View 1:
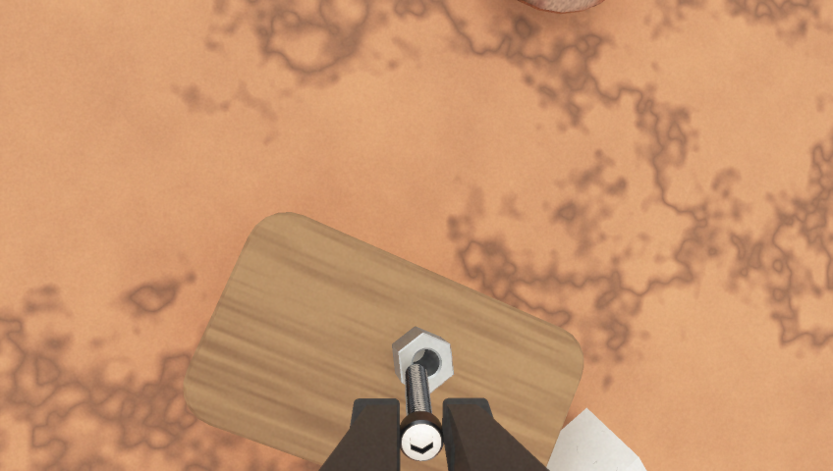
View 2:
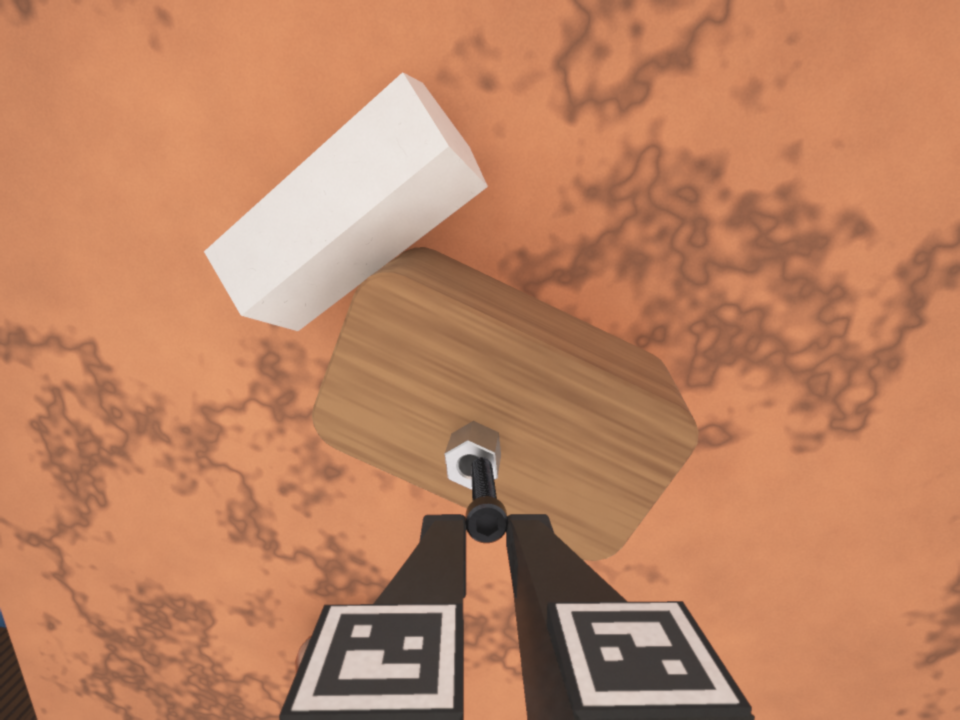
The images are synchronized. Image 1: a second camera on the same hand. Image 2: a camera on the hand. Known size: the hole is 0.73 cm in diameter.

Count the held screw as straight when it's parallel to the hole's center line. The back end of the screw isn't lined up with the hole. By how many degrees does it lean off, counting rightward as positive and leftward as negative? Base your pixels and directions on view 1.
-9°

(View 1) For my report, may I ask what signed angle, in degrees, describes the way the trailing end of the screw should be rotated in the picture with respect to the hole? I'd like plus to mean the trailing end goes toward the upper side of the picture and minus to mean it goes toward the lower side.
+11°

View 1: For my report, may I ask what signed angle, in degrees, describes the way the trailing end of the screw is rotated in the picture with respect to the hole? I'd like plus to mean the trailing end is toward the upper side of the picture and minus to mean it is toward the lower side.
-11°

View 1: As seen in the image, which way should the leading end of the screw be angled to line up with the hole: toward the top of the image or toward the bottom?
bottom

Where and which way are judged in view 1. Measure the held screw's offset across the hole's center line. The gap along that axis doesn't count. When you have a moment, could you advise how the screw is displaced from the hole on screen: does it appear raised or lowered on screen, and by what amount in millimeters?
Lowered, 2.0 mm

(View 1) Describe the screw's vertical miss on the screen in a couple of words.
Too far down

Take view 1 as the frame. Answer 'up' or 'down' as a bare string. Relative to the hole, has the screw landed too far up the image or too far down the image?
down

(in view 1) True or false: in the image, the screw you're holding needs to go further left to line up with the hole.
False

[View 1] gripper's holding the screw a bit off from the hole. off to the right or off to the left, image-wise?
to the left
